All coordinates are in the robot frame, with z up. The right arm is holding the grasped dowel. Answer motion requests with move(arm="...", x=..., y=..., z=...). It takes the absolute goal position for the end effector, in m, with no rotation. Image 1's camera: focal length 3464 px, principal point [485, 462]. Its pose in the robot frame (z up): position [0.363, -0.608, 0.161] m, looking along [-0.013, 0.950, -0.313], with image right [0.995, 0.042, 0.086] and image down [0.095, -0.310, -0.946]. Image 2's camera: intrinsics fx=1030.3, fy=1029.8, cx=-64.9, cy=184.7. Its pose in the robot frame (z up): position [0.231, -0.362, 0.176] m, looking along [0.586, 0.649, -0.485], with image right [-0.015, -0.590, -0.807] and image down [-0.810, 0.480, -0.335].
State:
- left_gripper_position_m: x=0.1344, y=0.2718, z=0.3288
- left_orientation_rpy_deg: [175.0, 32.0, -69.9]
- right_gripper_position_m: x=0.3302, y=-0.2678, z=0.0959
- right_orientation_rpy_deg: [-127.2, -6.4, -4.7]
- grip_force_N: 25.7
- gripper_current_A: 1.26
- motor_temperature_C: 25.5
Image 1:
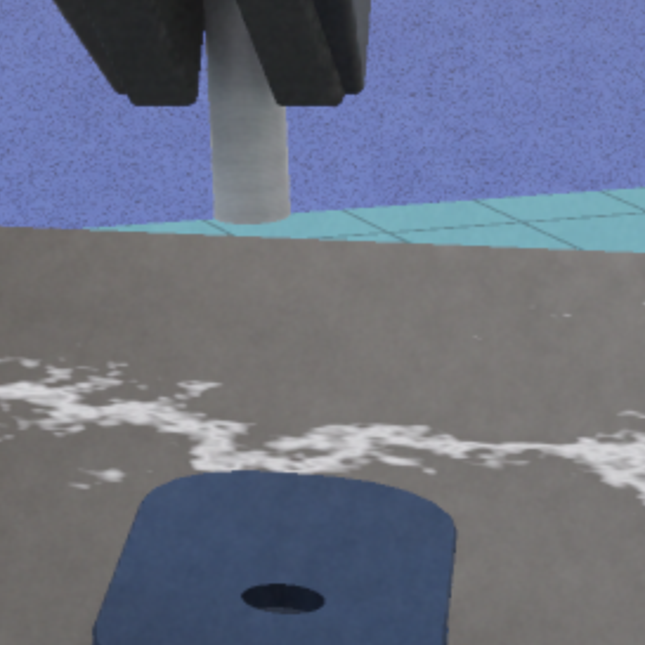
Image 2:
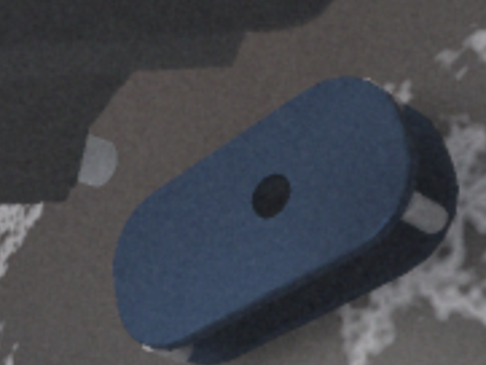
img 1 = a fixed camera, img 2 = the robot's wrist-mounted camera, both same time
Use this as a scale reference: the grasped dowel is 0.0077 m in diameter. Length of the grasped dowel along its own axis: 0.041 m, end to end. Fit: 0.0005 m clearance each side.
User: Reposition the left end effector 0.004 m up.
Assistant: move(arm="left", x=0.1344, y=0.2718, z=0.3328)
